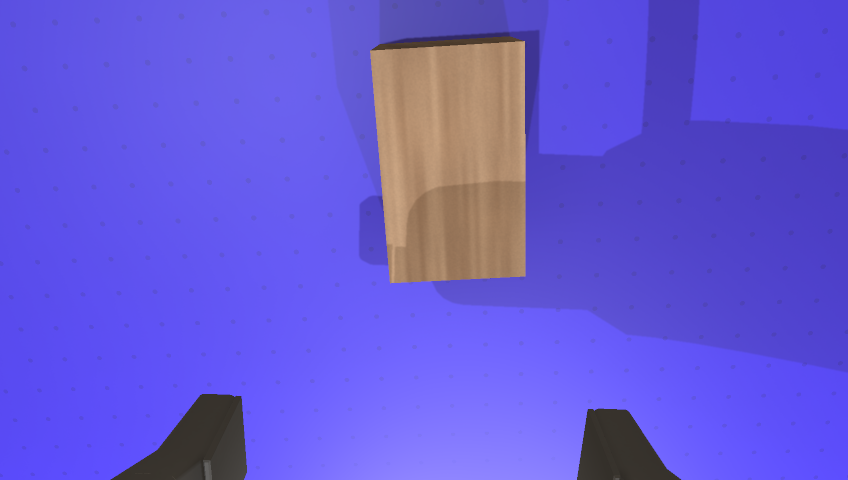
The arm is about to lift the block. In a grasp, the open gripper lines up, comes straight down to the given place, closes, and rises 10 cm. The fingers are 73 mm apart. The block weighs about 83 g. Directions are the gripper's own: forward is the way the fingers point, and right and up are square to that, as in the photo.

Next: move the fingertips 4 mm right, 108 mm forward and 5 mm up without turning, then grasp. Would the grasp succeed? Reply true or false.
true

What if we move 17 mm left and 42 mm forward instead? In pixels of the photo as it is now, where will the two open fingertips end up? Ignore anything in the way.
(224, 336) and (485, 345)

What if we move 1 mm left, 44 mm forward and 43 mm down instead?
(291, 459) and (528, 468)

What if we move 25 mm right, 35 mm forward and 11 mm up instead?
(375, 319) and (652, 329)

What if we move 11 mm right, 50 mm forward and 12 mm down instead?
(331, 362) and (575, 372)

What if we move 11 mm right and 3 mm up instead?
(294, 423) and (634, 436)
